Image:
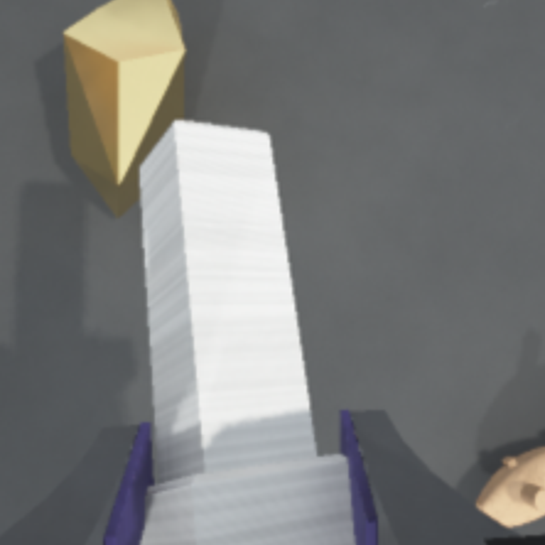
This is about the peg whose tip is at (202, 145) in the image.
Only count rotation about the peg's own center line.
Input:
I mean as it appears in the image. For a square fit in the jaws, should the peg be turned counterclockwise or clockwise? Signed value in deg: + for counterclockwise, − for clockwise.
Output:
28
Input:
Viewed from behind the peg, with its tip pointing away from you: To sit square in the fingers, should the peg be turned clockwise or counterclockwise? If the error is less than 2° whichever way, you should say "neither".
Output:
counterclockwise
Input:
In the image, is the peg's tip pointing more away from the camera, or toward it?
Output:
away
